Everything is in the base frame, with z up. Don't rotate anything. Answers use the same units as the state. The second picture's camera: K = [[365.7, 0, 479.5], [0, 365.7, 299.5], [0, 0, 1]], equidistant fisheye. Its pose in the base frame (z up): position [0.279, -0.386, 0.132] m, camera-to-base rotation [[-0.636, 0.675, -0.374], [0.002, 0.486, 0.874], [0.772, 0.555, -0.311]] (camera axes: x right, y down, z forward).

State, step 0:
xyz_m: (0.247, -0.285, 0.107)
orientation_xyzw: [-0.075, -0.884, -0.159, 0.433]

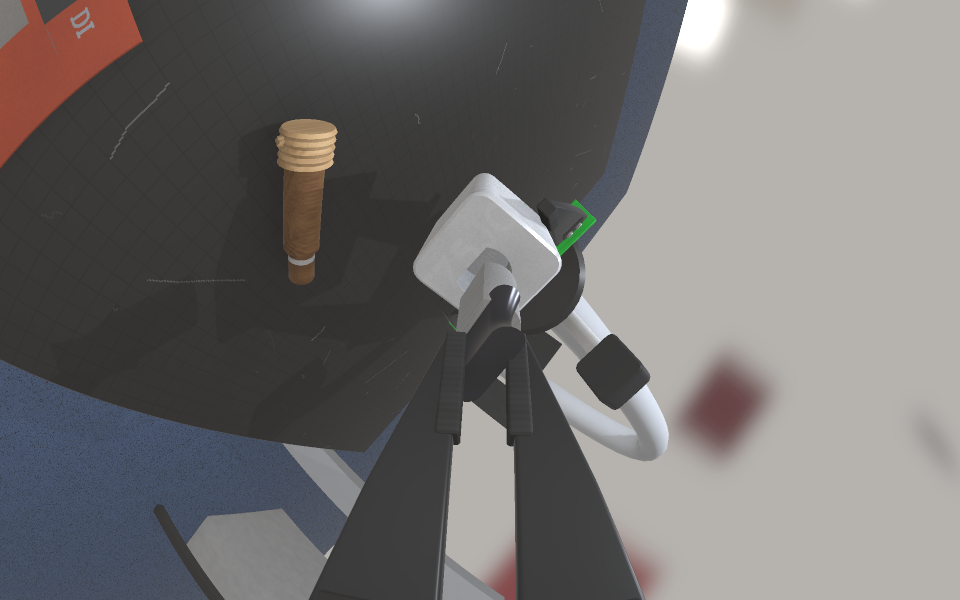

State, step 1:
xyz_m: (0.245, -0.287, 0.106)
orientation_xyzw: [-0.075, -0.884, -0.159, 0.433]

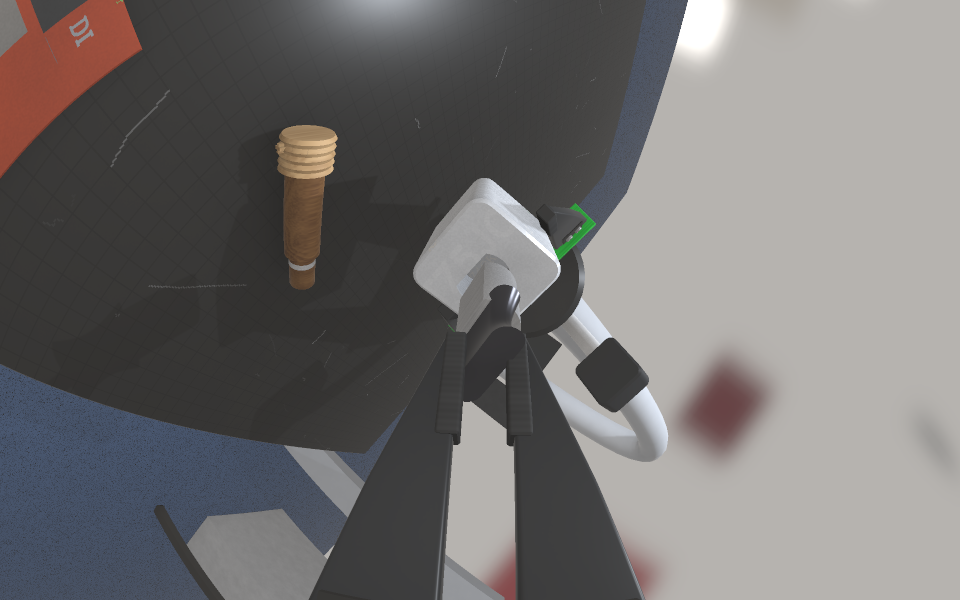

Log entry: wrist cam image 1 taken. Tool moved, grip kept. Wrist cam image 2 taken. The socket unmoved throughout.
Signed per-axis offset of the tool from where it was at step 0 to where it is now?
(-0.002, -0.002, -0.001)
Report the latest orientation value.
[-0.075, -0.884, -0.159, 0.433]
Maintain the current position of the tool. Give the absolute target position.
(0.245, -0.287, 0.106)
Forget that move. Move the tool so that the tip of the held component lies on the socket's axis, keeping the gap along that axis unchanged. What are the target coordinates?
(0.247, -0.286, 0.105)
